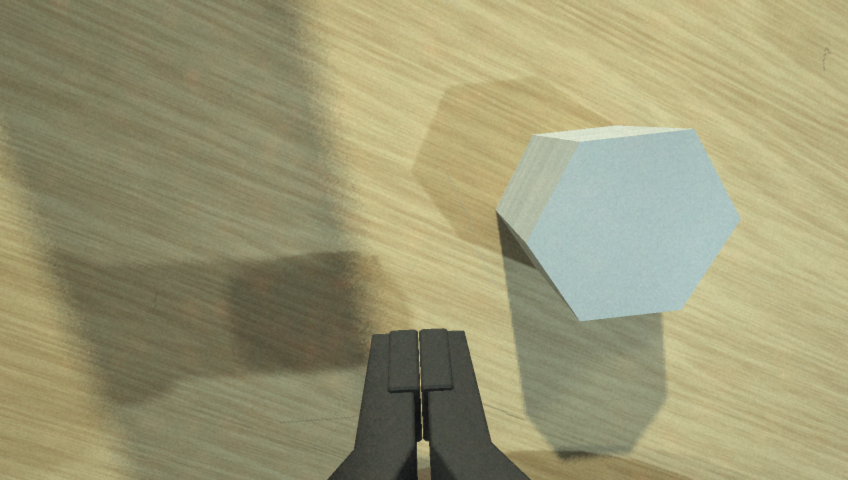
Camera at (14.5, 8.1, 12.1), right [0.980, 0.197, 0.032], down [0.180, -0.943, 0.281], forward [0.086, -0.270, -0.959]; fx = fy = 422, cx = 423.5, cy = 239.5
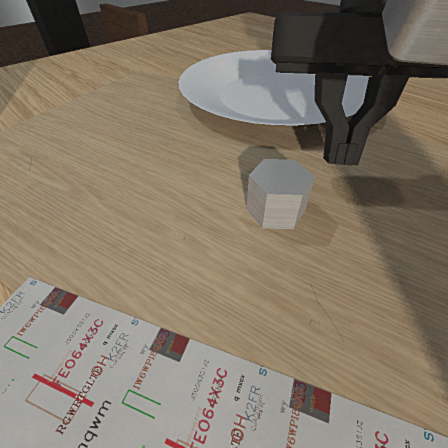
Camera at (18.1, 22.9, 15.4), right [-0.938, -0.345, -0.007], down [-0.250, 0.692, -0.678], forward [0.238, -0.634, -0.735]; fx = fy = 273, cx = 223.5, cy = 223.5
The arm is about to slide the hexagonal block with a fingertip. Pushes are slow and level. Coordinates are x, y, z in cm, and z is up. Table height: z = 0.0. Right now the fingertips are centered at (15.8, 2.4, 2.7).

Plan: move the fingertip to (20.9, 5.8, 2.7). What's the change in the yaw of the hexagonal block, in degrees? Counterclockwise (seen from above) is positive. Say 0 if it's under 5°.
54

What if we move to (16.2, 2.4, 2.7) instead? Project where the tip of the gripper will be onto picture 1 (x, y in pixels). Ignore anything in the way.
(431, 360)

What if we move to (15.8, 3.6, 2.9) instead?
(428, 322)

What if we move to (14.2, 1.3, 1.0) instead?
(357, 349)
